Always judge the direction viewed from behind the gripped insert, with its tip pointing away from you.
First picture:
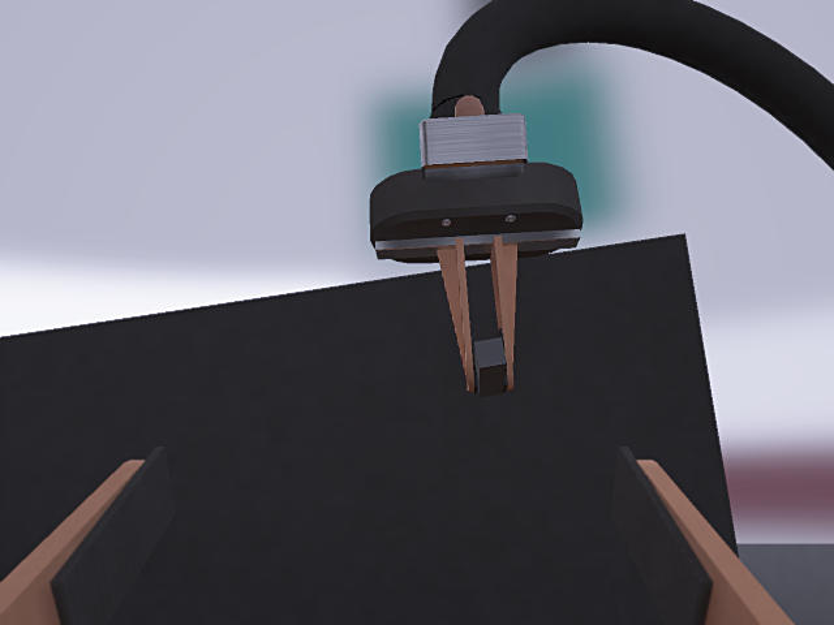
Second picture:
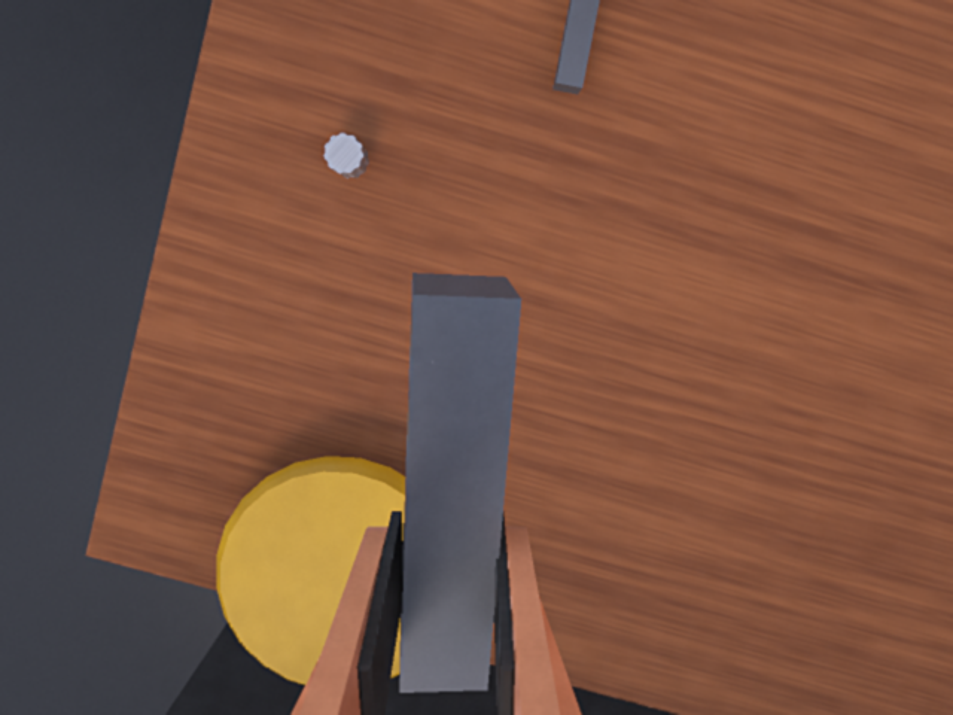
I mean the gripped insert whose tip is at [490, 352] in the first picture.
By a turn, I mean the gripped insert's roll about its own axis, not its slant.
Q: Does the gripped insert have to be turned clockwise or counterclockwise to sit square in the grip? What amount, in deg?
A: counterclockwise, 6 degrees

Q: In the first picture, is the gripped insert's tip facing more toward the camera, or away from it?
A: toward
